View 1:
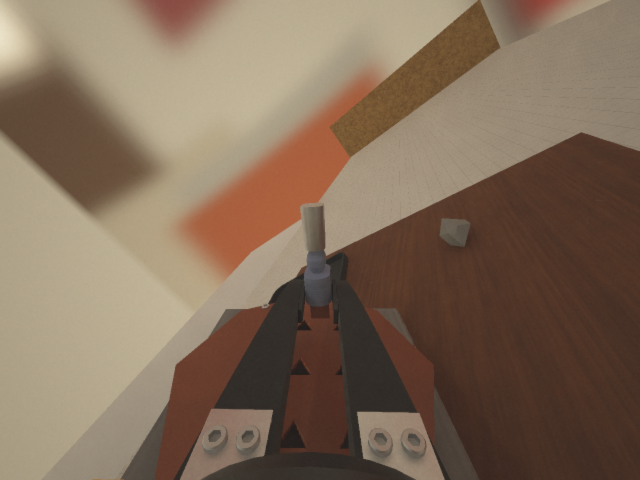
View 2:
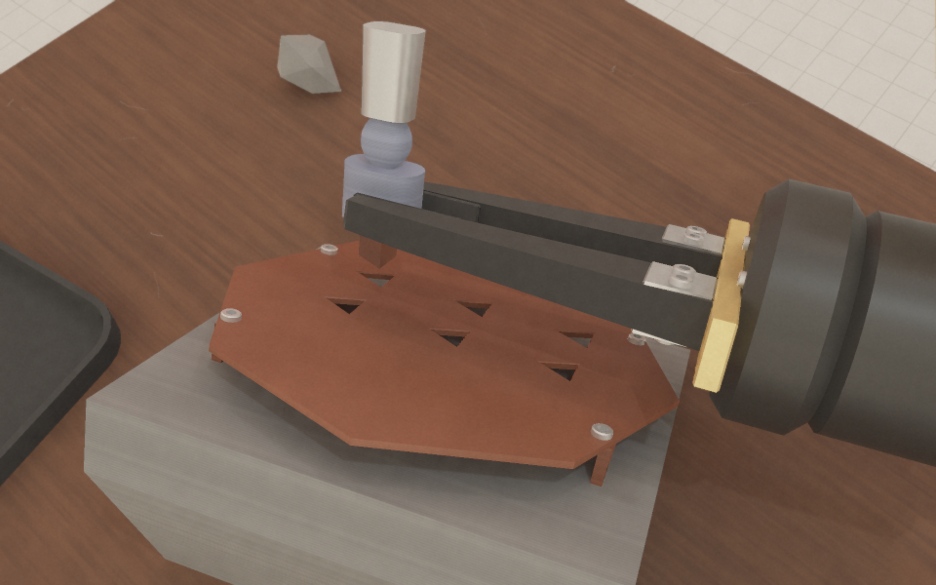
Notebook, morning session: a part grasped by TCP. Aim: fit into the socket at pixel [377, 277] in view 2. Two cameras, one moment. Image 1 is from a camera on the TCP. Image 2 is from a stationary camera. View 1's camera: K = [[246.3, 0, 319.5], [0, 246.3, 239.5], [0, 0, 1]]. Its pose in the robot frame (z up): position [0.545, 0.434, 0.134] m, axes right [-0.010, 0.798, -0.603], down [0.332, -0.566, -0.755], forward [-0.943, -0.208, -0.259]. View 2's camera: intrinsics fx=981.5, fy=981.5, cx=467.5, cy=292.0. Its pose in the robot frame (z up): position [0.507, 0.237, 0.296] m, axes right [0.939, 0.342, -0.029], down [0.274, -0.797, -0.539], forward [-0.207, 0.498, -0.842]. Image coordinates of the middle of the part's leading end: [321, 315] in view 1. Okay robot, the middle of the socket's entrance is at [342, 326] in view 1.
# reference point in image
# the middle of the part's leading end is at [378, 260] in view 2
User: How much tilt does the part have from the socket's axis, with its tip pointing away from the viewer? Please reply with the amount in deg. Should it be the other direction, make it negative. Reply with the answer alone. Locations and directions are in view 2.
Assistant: 2
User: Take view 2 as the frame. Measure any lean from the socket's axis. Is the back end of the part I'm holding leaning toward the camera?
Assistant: Yes.
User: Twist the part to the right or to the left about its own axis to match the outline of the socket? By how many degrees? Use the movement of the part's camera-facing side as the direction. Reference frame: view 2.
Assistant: Right, 4°
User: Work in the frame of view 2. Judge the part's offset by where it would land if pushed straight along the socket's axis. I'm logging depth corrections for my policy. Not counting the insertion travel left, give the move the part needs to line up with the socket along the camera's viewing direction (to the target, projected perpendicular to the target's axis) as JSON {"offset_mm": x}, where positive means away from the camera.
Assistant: {"offset_mm": 14}
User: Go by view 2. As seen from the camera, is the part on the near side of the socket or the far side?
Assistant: near
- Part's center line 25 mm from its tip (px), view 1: [318, 277]
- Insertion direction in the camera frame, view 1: [0.01, 0.94, 0.33]
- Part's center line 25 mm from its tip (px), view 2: [383, 178]
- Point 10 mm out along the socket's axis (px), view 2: [382, 247]
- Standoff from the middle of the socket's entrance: 11 mm
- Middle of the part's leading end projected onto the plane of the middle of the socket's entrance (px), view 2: [372, 294]
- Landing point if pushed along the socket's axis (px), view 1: [321, 330]
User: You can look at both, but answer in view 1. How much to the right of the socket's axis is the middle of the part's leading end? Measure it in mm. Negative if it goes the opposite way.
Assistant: -13
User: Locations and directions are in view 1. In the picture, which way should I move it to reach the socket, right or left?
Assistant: right
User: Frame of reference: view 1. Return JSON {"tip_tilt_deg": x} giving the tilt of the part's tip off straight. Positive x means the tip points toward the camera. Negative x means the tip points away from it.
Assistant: {"tip_tilt_deg": 3}
